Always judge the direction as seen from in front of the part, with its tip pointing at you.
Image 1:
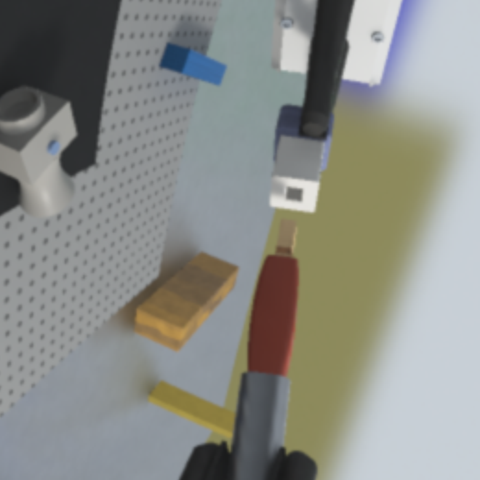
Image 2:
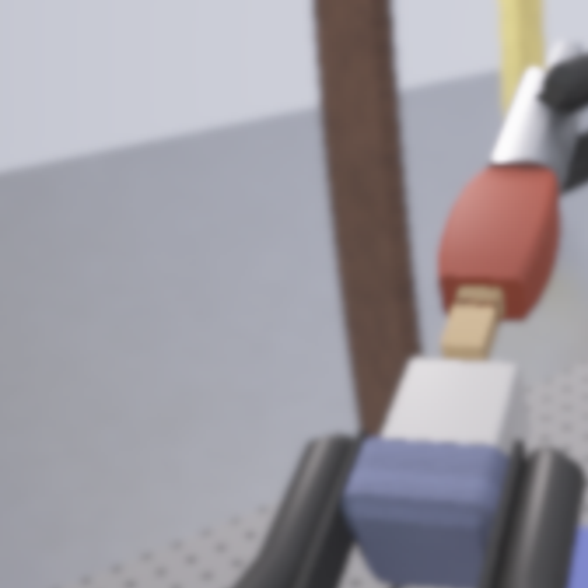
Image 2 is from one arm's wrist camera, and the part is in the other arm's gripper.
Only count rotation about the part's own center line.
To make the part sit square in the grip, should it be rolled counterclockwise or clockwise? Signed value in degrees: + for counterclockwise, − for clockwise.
-13

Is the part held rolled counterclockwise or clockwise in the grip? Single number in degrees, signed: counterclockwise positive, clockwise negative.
13
